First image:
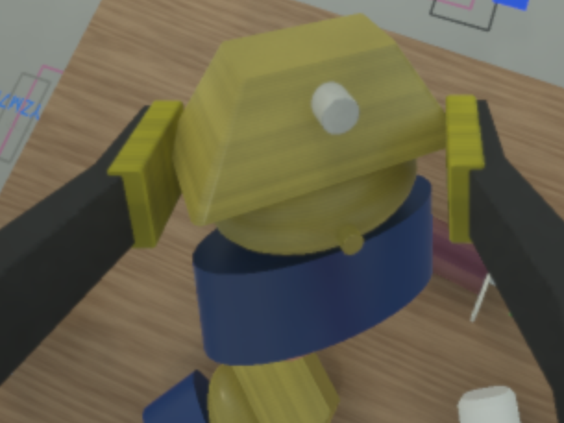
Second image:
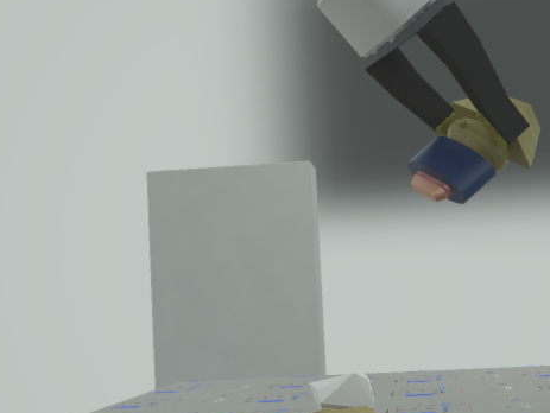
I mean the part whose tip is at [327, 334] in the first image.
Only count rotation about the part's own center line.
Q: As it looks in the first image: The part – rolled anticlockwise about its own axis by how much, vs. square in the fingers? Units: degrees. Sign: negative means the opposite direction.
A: 28
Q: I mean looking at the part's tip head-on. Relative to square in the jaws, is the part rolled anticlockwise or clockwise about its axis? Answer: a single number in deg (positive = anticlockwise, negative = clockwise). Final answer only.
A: -28
